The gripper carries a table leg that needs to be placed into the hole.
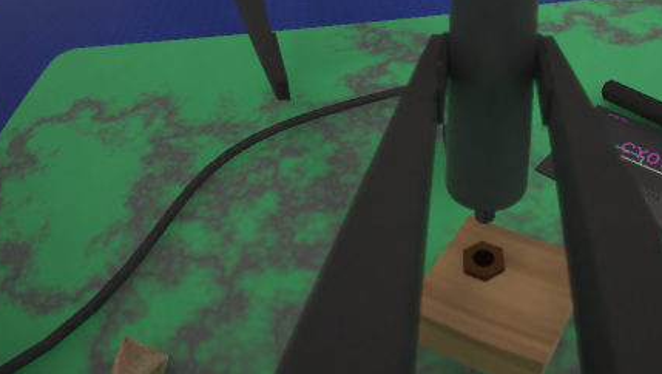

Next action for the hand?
It's lined up and straight, so guide it straight in.

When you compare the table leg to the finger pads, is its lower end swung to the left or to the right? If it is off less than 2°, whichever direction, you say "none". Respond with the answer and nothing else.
none
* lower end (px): (484, 216)
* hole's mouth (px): (483, 258)
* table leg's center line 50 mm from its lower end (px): (491, 69)
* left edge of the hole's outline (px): (472, 257)
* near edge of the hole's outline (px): (483, 267)
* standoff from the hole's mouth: 20.7 mm
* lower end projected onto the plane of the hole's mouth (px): (482, 258)
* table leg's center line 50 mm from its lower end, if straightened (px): (491, 69)
